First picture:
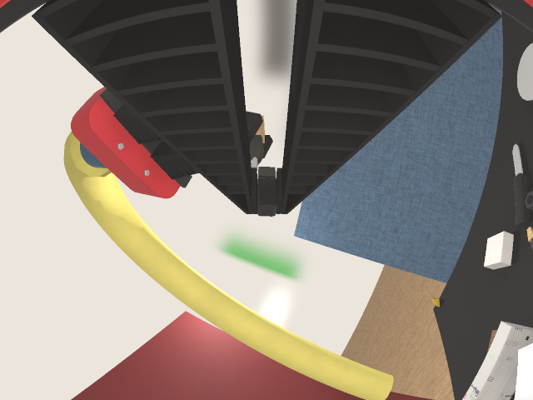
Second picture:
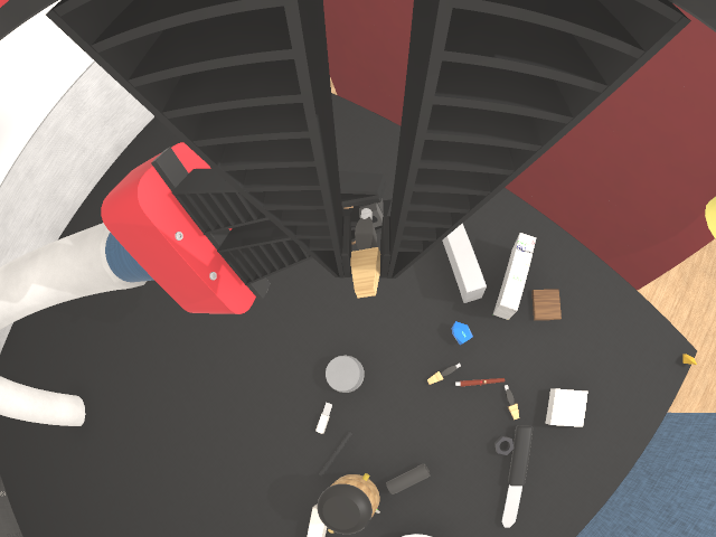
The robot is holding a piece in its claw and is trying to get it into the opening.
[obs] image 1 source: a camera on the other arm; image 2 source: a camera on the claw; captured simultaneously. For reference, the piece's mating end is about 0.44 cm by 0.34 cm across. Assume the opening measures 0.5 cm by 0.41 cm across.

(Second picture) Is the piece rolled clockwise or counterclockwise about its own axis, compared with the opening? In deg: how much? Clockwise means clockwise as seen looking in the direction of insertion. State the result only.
Clockwise, 9 degrees
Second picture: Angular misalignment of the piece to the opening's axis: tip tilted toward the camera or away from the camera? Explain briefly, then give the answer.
Tip at (366, 212)
30 mm back along its center line: (365, 267)
If it were straight, that would be at (365, 262)
The difference has a component of 5.2 px away from the camera
At about 2.12 px/mm, that's 5.2 / 2.12 = 2.5 mm
Its rear end leans asin(2.5 / 30) = 5° that way, so its tip points toward the camera
Final answer: Toward
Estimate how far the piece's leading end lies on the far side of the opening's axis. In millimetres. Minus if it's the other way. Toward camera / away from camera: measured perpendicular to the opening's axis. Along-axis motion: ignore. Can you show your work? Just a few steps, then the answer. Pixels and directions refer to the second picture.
The second picture: tip at (366, 212), opening at (371, 220)
The first picture: tip at (254, 169), opening at (266, 172)
Let g be the gap along the axis, d the offset away from the second picture's camera, and s the offset to the right in the second picture
s ≈ -2.1 mm
In the second picture it looks -3.3 mm out along the axis: 0.59 g + 0.81 d + 0.01 s = -3.3
In the first picture it looks -5.9 mm across the axis (right is positive): 0.95 d + 0.32 s = -5.9
Solving: g = 2.0 mm, d = -5.5 mm
Final answer: -5.5
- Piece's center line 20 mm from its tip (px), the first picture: (257, 142)
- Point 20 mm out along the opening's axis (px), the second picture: (371, 251)
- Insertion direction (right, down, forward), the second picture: [0.03, -0.72, 0.70]
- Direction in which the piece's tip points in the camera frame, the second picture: [0.03, -0.77, 0.63]
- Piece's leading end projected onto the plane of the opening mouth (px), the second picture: (366, 209)
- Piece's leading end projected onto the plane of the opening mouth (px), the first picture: (254, 172)
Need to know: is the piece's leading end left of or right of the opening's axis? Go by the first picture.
Left
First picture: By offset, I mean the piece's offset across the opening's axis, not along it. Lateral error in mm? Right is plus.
-5.9 mm
